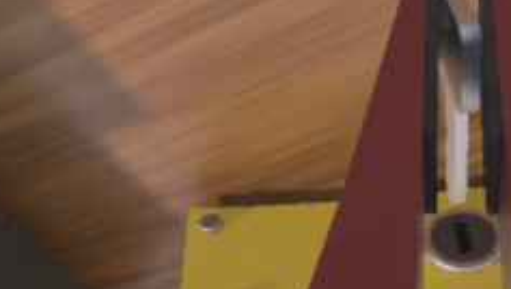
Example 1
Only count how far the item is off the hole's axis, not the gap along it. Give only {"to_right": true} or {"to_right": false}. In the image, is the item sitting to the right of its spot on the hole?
{"to_right": false}
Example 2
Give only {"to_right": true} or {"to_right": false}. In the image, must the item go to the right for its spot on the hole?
{"to_right": true}
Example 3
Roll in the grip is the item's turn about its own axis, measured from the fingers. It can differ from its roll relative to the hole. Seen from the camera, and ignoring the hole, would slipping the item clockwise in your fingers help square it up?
Yes
